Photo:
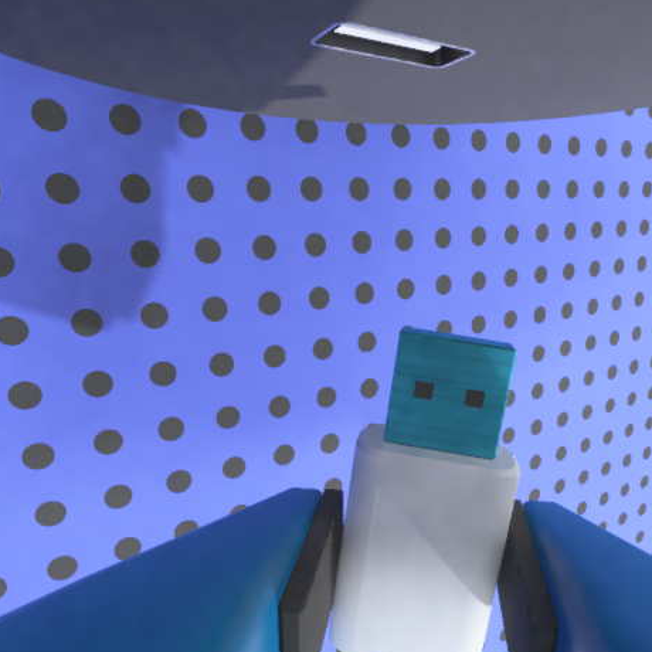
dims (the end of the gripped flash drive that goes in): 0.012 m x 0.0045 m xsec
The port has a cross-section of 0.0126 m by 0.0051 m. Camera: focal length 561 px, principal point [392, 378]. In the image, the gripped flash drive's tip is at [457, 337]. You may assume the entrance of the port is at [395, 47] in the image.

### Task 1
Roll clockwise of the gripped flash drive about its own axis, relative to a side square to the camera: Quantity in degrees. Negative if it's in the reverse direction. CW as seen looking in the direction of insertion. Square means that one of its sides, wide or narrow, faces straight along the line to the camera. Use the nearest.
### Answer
4
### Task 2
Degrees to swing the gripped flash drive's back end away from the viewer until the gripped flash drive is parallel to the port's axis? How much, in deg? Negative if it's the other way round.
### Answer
2
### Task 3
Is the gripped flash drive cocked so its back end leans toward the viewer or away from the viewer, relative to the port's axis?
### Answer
Toward
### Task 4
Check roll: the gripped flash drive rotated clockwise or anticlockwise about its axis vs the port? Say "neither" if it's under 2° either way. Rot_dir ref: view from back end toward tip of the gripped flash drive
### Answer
Anticlockwise
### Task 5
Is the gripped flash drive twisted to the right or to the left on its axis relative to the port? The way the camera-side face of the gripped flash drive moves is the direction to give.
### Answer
Left
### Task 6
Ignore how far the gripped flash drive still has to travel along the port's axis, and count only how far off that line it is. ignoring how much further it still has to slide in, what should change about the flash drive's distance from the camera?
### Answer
make it closer
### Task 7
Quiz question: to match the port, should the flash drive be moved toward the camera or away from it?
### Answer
Toward it
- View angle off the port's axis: 73°
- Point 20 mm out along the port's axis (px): [395, 293]
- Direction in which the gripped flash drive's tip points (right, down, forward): [0.15, -0.97, -0.21]
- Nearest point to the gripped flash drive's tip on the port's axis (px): [395, 349]
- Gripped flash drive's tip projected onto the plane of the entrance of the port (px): [464, 71]
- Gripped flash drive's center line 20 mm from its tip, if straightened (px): [453, 512]
